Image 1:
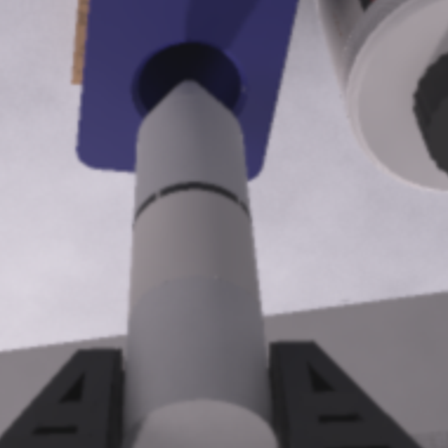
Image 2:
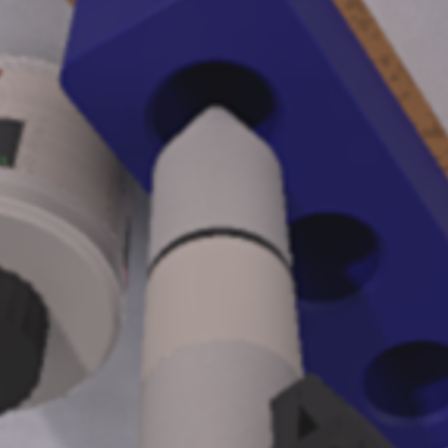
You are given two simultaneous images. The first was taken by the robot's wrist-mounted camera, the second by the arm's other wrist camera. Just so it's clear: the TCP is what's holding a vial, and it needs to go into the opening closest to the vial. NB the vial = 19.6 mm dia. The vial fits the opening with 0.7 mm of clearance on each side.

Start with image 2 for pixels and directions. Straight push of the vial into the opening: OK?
Yes. It's lined up and straight, so guide it straight in.
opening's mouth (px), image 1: (189, 90)
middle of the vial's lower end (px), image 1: (188, 91)
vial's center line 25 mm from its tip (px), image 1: (190, 165)
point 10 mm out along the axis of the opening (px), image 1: (190, 118)
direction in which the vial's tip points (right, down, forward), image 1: [-0.05, -0.52, 0.85]
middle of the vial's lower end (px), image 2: (216, 119)
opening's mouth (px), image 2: (215, 120)
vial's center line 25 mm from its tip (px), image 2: (217, 208)
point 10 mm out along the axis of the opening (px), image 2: (215, 153)
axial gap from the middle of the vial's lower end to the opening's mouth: 0.2 mm
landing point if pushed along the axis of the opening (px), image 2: (216, 119)
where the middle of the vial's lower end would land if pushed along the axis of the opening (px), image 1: (188, 90)
